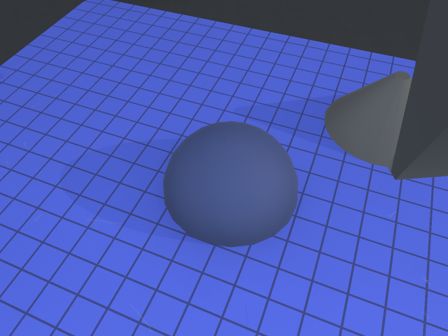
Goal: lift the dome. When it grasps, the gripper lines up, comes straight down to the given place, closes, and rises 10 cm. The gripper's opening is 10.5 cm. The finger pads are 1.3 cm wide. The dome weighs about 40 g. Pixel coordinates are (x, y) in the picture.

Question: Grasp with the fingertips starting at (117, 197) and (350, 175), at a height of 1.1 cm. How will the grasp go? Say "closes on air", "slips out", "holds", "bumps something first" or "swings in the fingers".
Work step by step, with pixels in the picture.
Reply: Way in: clear.
The fingers overlap it by 2.1 cm from their tips.
Width at the pads: 5.8 cm
Once gripped, the pads press on it about 20° from head-on.
Weight: about 40 g
Center of mass: (230, 171), 0.7 cm horizontally from the middle of where it's gripped
The pads can hold that.
Answer: holds
